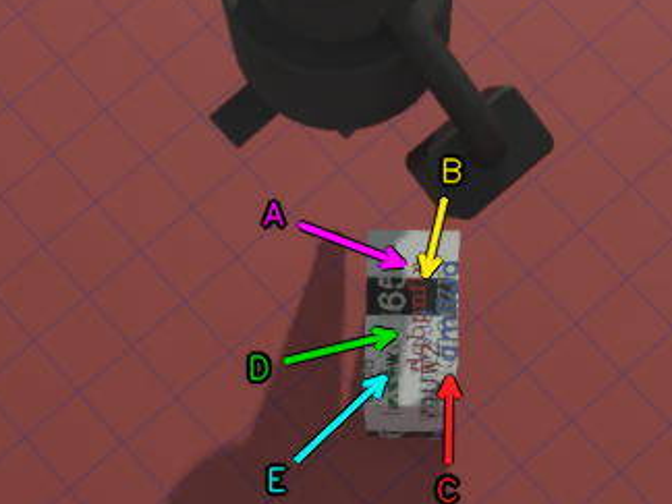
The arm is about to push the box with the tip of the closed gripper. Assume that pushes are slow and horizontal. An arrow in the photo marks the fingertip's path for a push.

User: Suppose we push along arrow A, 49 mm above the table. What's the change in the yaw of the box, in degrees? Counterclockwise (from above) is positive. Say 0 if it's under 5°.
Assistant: -17
